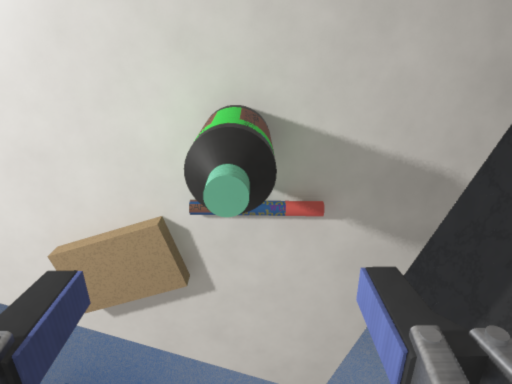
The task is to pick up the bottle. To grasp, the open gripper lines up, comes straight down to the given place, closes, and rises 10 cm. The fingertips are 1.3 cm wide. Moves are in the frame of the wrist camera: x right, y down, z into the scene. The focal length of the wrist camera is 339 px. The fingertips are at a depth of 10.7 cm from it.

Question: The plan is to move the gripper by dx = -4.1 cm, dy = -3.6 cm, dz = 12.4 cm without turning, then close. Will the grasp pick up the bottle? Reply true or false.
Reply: false
